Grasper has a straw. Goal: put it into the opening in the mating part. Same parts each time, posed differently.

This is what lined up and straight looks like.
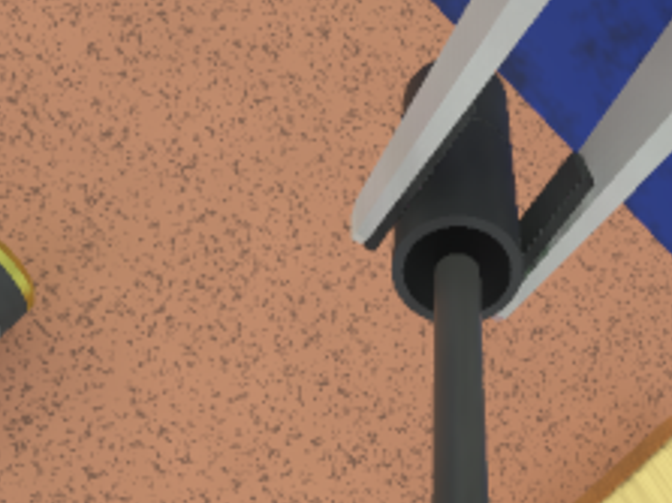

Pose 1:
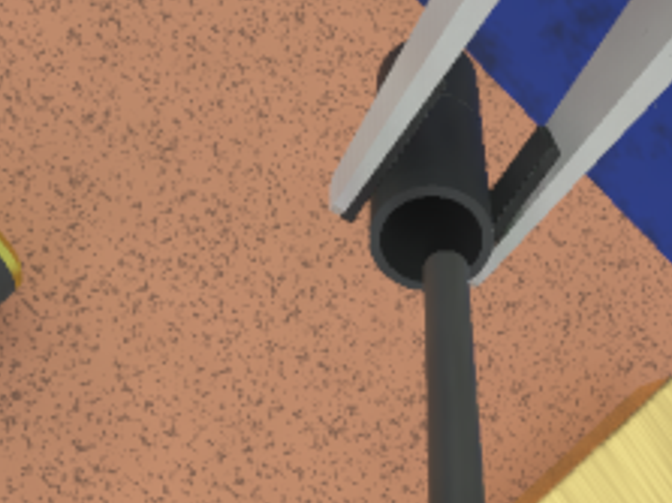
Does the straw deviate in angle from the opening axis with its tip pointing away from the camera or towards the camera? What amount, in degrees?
0 degrees
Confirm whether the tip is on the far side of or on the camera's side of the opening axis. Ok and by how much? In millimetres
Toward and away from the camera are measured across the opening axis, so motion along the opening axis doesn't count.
1 mm to the camera's side
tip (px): [445, 269]
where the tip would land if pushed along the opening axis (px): [444, 232]
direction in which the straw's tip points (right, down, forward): [0.01, -0.62, 0.79]

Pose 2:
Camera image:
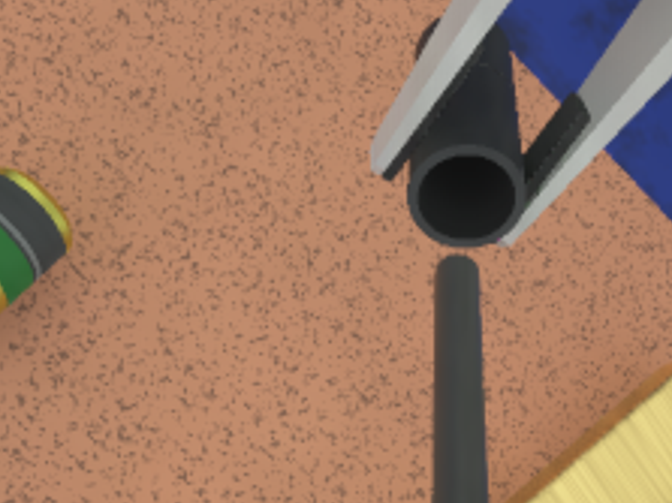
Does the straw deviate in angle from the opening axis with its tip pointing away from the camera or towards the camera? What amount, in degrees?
0 degrees
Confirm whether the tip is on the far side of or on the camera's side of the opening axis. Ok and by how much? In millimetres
1 mm to the camera's side
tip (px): [457, 273]
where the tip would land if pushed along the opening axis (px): [456, 195]
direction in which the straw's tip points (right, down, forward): [0.04, -0.61, 0.79]

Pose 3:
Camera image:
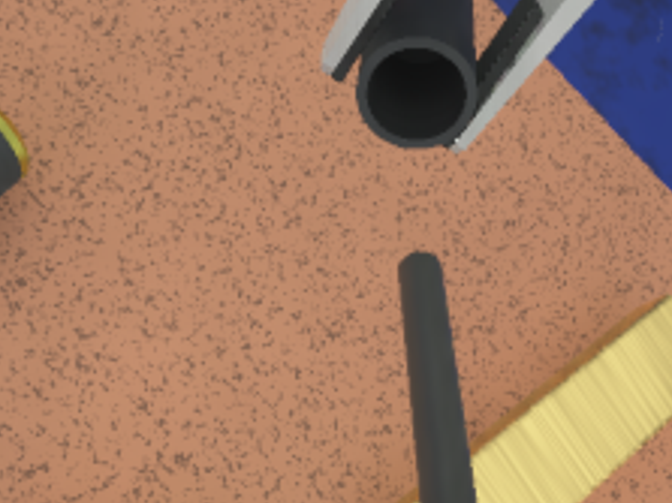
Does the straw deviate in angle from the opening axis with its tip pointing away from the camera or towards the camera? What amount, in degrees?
0 degrees
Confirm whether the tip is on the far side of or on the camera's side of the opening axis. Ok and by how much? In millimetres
14 mm to the far side
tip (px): [419, 270]
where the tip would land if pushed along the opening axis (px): [423, 173]
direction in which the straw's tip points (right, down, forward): [-0.05, -0.61, 0.79]

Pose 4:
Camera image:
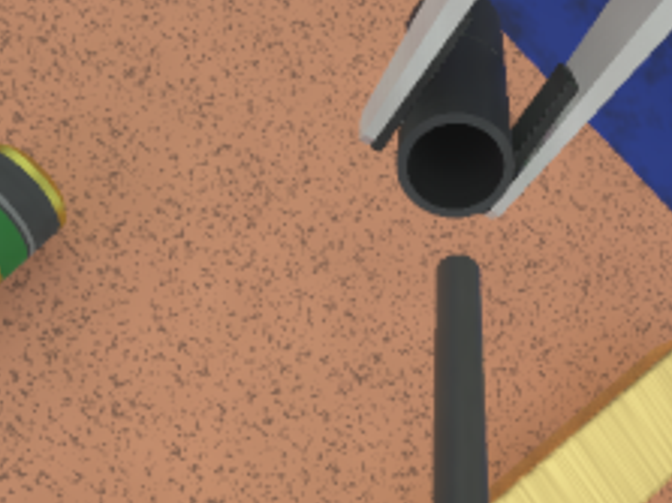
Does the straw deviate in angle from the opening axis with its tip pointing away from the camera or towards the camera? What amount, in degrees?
0 degrees
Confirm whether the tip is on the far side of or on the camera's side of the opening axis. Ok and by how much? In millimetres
3 mm to the far side
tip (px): [458, 272]
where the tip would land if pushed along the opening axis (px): [456, 182]
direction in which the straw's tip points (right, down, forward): [0.04, -0.61, 0.79]

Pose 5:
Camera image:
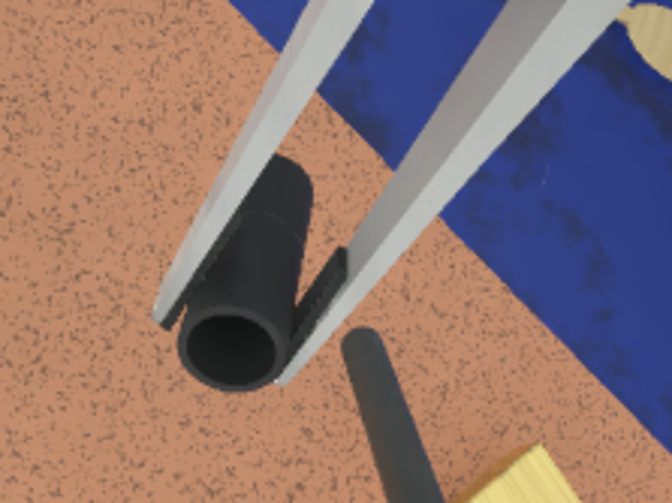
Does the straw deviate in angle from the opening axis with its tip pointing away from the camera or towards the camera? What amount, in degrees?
14 degrees away
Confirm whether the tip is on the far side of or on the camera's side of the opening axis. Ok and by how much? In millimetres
22 mm to the camera's side
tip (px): [361, 346]
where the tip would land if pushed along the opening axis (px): [369, 267]
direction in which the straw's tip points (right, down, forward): [-0.16, -0.42, 0.89]

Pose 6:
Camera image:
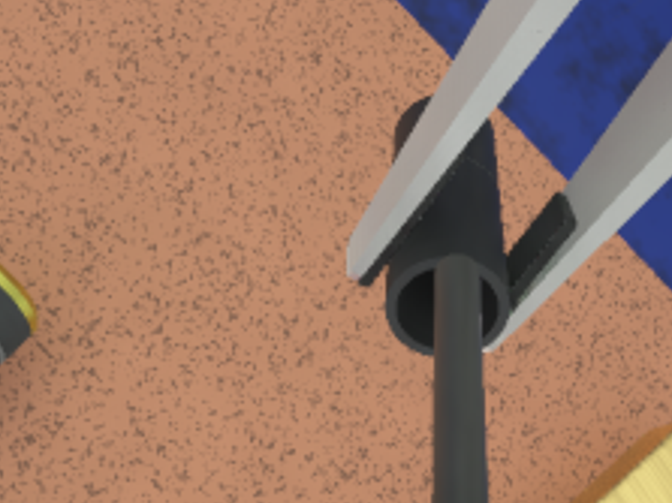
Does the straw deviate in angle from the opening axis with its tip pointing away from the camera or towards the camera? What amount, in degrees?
0 degrees
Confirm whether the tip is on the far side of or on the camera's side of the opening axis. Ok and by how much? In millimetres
9 mm to the camera's side
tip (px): [457, 273]
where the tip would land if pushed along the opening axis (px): [456, 257]
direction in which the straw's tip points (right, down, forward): [0.04, -0.61, 0.79]

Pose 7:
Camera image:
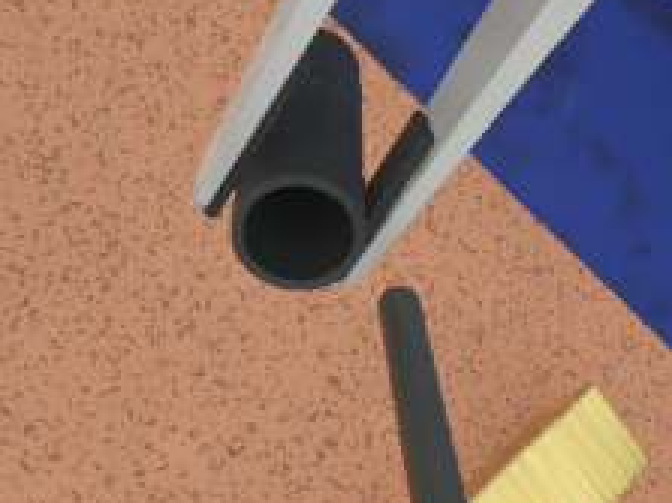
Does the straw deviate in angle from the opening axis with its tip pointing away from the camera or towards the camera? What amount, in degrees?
4 degrees away
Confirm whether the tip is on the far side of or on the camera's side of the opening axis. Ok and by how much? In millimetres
12 mm to the far side
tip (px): [398, 305]
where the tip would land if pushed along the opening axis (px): [398, 303]
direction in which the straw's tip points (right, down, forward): [-0.09, -0.53, 0.84]
